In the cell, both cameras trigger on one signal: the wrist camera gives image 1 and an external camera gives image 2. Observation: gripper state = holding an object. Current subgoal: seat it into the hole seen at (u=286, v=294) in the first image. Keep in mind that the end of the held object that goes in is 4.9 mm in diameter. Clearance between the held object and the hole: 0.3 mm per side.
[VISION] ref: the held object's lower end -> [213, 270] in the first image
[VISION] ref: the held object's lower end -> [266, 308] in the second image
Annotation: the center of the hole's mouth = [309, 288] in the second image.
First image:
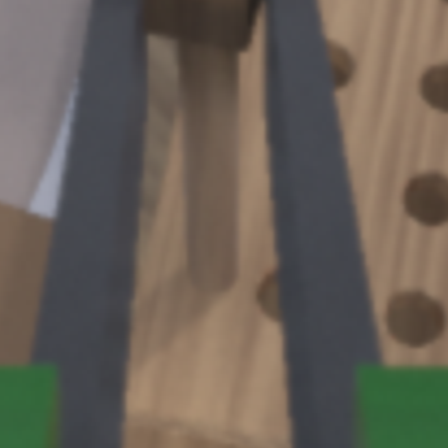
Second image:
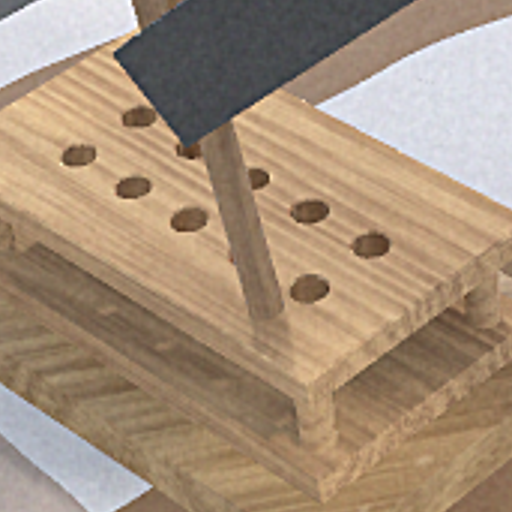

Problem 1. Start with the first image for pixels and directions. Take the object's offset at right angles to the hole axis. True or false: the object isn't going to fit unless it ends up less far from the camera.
True
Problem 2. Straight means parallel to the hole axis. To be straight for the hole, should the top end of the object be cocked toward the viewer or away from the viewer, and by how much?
Toward the viewer, 9°
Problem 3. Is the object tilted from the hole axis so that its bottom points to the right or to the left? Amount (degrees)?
Right, 1°
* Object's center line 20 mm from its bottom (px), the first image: [210, 156]
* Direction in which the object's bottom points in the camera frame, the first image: [0.02, 0.62, 0.78]
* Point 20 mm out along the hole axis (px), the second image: [294, 170]
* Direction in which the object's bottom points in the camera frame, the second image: [0.23, 0.83, 0.50]
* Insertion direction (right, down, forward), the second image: [0.11, 0.81, 0.58]
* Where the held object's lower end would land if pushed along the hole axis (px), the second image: [267, 311]
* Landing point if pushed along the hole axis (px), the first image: [213, 272]
